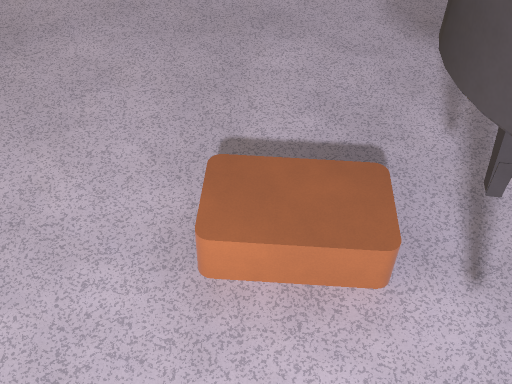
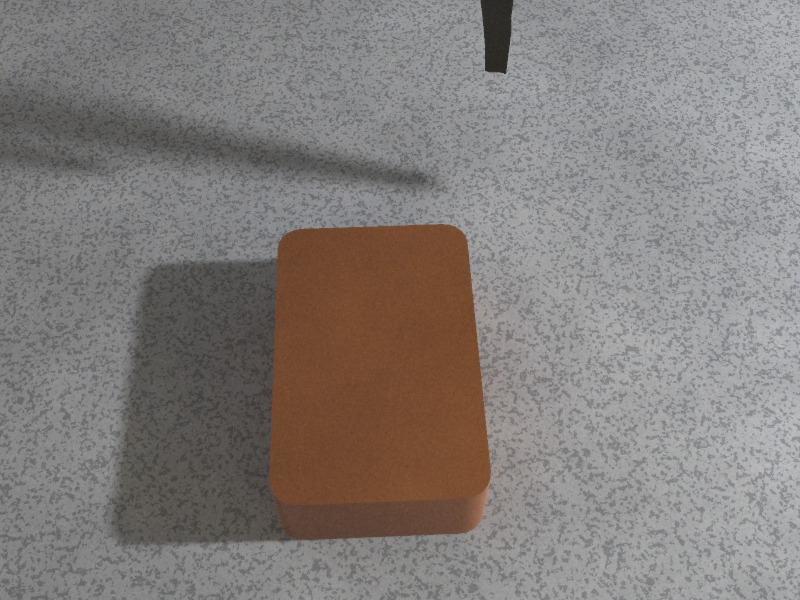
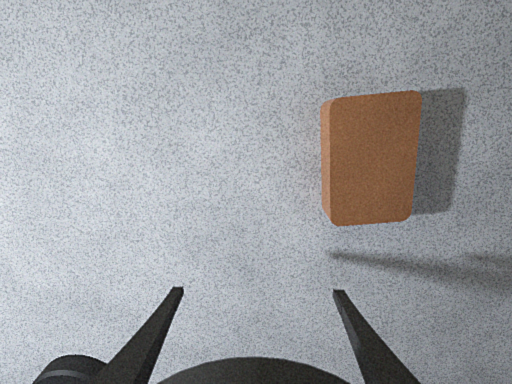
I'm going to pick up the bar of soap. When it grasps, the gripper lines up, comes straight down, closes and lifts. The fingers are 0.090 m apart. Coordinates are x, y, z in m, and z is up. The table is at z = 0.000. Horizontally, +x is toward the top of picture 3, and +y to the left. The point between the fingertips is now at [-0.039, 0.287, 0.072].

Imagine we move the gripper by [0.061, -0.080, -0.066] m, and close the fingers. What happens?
It's held firmly, and lifts cleanly.

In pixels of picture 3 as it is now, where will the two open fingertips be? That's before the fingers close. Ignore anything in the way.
[303, 169] and [419, 170]

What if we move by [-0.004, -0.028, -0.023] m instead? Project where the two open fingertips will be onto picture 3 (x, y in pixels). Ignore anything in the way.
[234, 273] and [363, 275]

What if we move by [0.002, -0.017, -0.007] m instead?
[213, 280] and [356, 282]

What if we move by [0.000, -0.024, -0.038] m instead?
[230, 256] and [351, 258]

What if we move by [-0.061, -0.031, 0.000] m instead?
[237, 365] and [371, 368]
